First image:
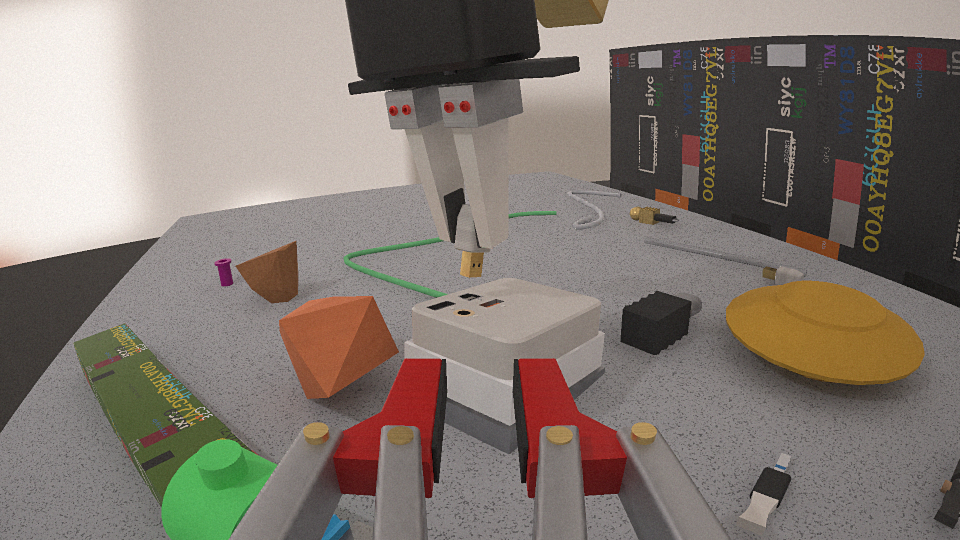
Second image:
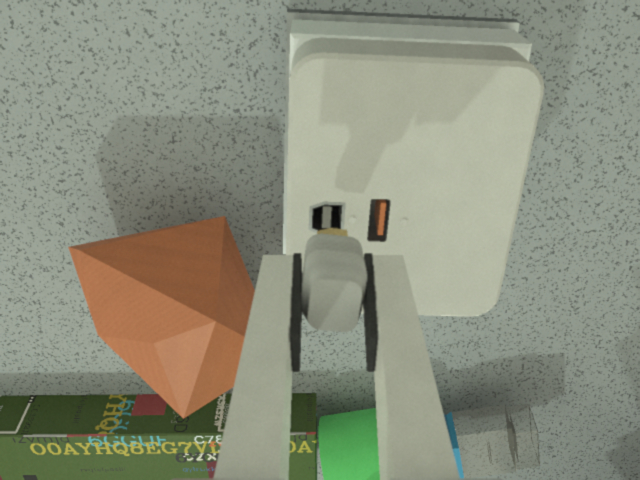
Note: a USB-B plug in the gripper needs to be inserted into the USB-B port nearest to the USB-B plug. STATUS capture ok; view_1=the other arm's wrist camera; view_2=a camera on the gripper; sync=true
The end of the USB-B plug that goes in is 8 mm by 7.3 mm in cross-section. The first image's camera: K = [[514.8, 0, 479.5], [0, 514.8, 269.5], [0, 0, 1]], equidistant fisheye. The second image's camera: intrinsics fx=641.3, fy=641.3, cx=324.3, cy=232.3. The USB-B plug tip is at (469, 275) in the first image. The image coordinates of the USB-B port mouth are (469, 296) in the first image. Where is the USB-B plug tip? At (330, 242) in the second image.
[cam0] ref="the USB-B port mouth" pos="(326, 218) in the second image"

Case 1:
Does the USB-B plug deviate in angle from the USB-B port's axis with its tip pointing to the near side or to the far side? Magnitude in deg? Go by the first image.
Near side, 5 degrees
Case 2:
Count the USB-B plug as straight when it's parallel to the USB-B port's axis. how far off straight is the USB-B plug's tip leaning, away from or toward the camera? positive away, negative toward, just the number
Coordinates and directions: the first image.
-5°
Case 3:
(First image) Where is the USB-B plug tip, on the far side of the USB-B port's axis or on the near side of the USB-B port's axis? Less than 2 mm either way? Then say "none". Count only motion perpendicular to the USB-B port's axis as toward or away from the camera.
none
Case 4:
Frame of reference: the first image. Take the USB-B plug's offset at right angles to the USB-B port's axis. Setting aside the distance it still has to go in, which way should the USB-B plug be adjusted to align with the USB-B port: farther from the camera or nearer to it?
Farther
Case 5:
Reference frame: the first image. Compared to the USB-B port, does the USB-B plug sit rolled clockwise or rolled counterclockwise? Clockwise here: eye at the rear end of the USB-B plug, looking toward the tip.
Clockwise
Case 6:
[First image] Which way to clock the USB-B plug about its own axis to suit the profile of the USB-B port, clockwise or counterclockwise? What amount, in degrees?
Counterclockwise, 4 degrees
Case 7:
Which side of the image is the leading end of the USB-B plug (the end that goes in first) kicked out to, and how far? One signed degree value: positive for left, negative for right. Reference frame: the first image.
5°
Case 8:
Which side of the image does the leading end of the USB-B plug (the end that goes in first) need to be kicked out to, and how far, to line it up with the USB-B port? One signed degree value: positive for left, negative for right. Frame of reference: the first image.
-5°
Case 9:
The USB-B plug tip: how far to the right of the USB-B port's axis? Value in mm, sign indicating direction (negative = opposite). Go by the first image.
-0.1
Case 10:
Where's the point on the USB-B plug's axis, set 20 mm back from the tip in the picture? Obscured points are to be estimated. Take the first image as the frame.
(474, 233)
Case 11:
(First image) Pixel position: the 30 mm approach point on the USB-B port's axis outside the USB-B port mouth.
(470, 234)
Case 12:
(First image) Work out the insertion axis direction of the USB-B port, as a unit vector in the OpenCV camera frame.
[-0.03, 0.97, 0.25]
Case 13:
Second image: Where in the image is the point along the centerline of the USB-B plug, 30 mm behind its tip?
(334, 299)
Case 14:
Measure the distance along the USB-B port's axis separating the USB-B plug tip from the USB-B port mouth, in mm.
10.5 mm
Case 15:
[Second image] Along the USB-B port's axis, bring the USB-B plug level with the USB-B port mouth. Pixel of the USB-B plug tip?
(329, 222)
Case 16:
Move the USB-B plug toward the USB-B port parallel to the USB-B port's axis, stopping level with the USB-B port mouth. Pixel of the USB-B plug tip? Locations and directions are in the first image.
(469, 297)
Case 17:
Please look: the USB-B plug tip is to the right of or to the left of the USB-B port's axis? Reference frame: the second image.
Right
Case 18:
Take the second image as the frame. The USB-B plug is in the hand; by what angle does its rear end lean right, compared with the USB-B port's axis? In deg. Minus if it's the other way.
+1
